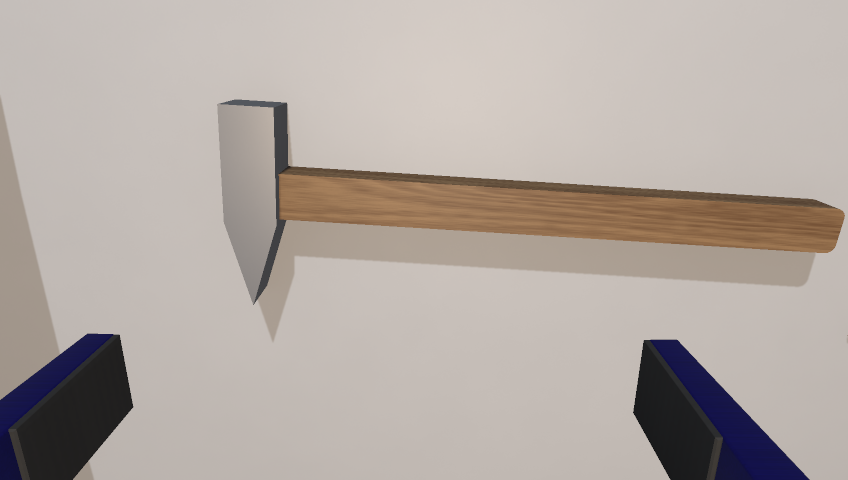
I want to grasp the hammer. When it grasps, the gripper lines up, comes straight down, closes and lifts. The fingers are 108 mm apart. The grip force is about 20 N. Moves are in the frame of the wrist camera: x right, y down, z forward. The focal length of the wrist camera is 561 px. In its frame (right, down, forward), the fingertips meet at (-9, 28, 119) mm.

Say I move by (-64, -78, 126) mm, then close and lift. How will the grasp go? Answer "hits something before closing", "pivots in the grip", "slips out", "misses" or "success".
success

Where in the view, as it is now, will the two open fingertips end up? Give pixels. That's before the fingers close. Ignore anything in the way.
(134, 126) and (380, 127)

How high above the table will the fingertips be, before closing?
16 mm
